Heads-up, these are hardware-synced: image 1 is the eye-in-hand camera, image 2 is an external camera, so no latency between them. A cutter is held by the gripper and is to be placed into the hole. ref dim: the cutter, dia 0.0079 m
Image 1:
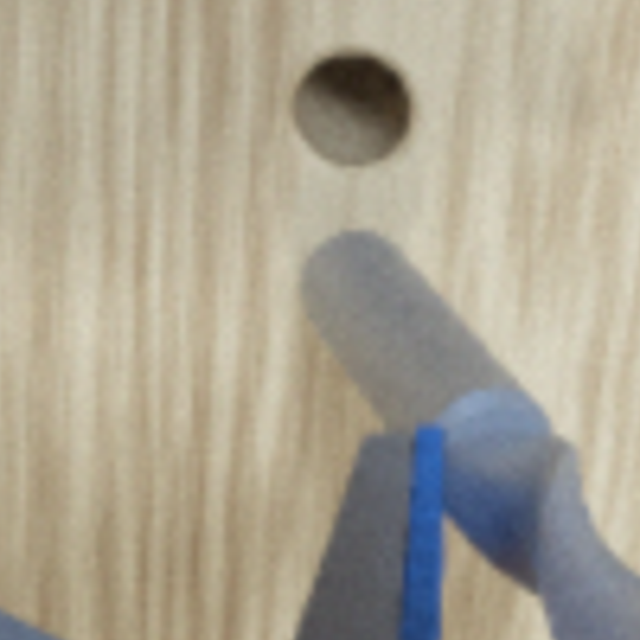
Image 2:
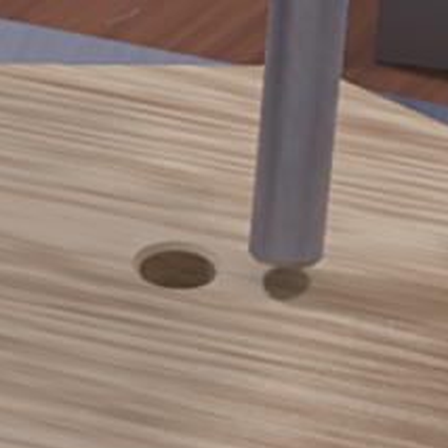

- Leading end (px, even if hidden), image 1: (351, 280)
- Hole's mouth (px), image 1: (350, 113)
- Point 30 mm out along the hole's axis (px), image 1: (307, 280)
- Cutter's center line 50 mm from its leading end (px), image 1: (629, 626)
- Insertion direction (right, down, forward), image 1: [0.00, -0.40, 0.92]
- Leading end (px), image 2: (284, 261)
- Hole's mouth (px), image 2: (177, 264)
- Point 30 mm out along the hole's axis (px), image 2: (191, 6)
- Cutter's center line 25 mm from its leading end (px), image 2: (307, 21)
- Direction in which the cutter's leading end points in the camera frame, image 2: [-0.07, 0.95, 0.30]
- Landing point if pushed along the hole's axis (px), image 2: (283, 281)
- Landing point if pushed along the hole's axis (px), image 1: (353, 267)
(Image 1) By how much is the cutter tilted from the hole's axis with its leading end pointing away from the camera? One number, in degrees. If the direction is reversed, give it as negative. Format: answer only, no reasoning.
+7
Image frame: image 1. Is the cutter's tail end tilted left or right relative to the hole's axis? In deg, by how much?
Right, 19°
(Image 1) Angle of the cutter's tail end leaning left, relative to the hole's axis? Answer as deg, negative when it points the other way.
-19
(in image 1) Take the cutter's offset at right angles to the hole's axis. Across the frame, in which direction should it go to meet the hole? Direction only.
left
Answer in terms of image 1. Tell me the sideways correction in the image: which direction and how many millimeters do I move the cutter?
Left, 2.6 mm
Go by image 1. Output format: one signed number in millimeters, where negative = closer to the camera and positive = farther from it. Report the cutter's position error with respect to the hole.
11.1
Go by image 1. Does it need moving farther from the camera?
No.
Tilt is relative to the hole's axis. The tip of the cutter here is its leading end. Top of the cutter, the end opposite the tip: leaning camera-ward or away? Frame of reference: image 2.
Away
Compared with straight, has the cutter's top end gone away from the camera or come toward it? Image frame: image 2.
Away
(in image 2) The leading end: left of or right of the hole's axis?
Right
